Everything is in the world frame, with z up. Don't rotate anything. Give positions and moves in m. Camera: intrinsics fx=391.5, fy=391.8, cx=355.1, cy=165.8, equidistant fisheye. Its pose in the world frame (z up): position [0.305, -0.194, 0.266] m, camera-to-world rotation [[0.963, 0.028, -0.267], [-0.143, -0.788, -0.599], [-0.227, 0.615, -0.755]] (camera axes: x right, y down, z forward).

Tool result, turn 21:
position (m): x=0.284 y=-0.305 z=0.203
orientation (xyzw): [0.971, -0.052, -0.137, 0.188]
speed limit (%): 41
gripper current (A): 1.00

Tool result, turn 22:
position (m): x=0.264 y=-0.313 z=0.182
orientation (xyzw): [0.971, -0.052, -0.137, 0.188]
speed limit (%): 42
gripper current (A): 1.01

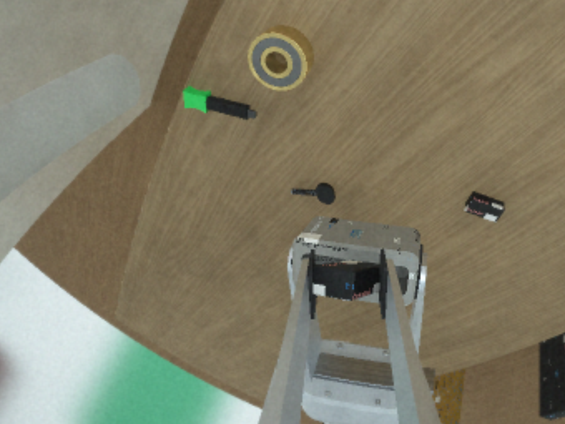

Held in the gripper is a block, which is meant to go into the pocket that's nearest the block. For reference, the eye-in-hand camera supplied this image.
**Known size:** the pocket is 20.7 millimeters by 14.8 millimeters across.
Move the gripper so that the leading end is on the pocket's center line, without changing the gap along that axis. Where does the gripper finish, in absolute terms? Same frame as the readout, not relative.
x=0.270 y=-0.318 z=0.184
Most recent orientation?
[0.971, -0.052, -0.137, 0.188]
